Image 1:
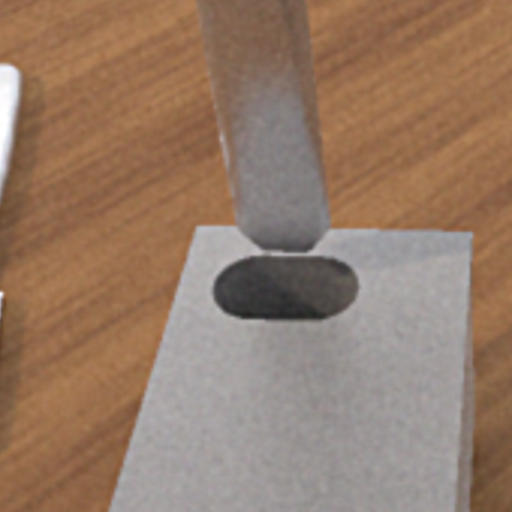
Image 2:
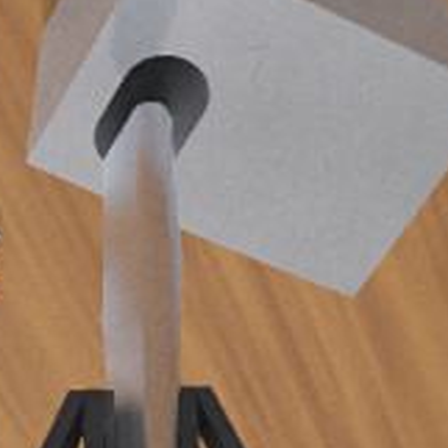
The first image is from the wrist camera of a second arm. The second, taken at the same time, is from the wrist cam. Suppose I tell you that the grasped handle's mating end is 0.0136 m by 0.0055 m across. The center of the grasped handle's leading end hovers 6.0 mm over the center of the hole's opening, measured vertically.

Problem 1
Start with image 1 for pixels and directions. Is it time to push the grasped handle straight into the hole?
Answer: Yes. It's lined up and straight, so guide it straight in.
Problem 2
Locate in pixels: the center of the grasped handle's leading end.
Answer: (287, 244)
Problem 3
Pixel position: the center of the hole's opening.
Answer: (286, 287)
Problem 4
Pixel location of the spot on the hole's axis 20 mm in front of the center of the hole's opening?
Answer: (269, 182)
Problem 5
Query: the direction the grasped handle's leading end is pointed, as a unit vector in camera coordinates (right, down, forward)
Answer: [0.01, 0.73, 0.68]
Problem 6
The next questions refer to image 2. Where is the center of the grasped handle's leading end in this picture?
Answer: (136, 127)
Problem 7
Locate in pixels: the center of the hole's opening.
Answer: (151, 116)
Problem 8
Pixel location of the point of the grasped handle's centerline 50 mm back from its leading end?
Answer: (143, 351)
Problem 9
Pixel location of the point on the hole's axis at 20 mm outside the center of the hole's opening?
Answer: (155, 189)
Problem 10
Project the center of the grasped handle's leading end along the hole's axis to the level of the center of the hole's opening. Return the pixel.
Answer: (136, 107)
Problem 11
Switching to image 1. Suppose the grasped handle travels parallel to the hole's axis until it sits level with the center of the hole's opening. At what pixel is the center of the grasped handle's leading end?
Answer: (291, 274)
